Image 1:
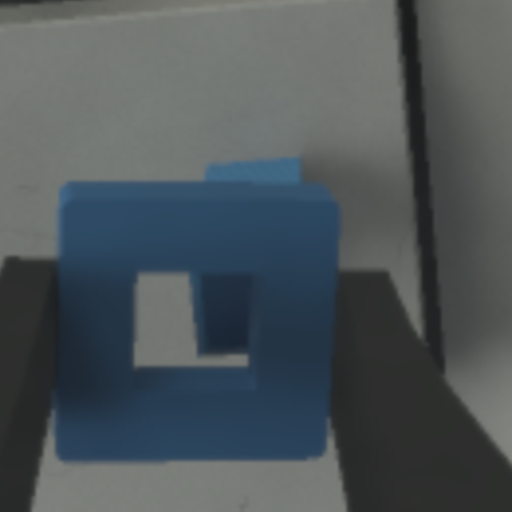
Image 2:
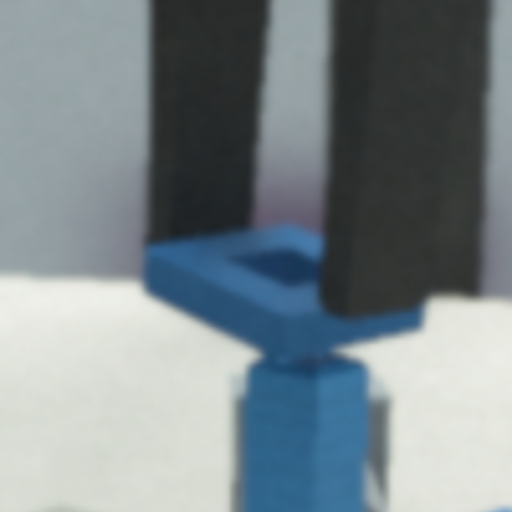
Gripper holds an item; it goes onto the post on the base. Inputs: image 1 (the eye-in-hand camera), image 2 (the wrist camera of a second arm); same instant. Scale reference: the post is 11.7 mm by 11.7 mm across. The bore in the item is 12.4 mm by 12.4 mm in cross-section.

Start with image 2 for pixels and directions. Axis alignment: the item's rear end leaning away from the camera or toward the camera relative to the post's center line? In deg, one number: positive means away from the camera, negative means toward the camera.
-8
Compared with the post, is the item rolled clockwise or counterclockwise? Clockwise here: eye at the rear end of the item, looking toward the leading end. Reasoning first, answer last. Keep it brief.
Across its leading end, its midline runs from (213, 279) to (357, 347)
Matched to the post, that would run from (203, 281) to (367, 345)
So it's rolled about 8° clockwise
=> clockwise
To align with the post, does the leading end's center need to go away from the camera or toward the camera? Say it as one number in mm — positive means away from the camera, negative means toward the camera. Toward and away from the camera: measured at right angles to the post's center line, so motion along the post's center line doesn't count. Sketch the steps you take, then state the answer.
Image 2: leading end at (282, 312), post at (308, 356)
Image 1: leading end at (190, 310), post at (246, 304)
Let g be the gap along the axis, d the offset away from image 2's camera, and s the offset to the right in image 2
s ≈ -3.5 mm
In image 2 it looks 5.7 mm out along the axis: 0.98 g + 0.21 d = 5.7
In image 1 it looks -5.7 mm across the axis (right is positive): -0.75 d + 0.66 s = -5.7
Solving: g = 4.8 mm, d = 4.5 mm
=> -4.5
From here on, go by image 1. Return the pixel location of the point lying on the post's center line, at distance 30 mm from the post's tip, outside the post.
(233, 412)
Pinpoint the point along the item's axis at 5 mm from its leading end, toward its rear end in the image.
(195, 327)
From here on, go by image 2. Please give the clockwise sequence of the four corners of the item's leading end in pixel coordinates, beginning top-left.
(135, 293), (285, 267), (428, 331), (279, 365)
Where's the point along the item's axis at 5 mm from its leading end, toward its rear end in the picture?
(287, 276)
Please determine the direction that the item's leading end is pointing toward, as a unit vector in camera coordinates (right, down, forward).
[-0.11, 0.89, 0.45]
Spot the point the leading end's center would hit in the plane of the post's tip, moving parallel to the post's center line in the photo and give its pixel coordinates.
(281, 348)
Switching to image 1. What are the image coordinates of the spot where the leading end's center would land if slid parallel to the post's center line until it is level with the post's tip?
(193, 295)
